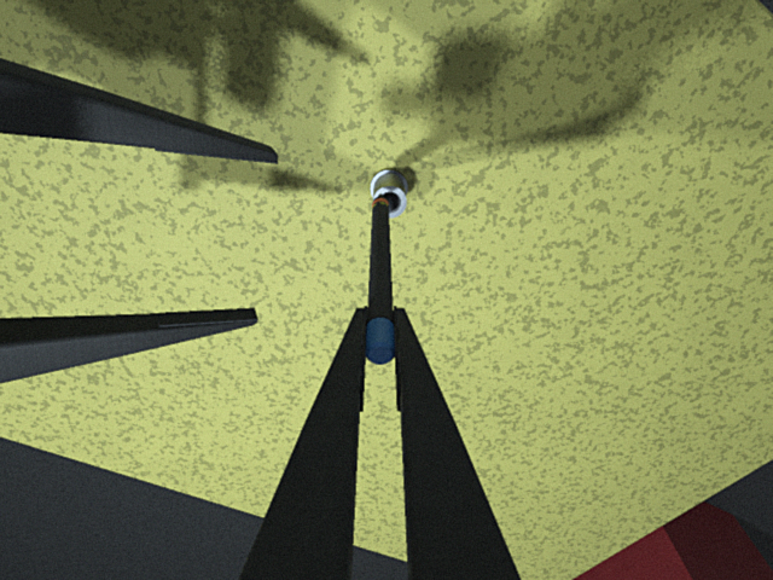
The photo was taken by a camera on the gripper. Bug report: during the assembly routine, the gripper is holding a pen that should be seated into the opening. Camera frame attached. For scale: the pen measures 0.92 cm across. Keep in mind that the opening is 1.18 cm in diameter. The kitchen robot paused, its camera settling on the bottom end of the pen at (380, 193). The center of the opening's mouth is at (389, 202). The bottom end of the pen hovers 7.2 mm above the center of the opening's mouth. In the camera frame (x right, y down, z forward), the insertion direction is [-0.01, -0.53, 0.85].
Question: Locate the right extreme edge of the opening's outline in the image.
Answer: (399, 202)
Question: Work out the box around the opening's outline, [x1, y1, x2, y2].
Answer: [380, 193, 399, 211]
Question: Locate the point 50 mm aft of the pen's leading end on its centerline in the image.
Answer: (380, 228)
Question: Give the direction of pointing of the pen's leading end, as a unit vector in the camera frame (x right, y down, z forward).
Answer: [-0.01, -0.53, 0.85]
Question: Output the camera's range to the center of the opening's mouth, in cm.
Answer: 27.0 cm
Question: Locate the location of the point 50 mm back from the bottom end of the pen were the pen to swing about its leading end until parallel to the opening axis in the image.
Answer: (380, 228)
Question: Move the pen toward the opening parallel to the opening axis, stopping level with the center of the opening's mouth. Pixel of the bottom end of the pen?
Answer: (380, 189)
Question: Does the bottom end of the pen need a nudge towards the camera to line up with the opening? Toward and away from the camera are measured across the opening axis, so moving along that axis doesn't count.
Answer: no
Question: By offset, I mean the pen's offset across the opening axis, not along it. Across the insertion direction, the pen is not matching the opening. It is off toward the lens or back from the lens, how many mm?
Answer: Toward the lens, 8.5 mm.
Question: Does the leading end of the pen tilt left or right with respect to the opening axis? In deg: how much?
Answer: 0°
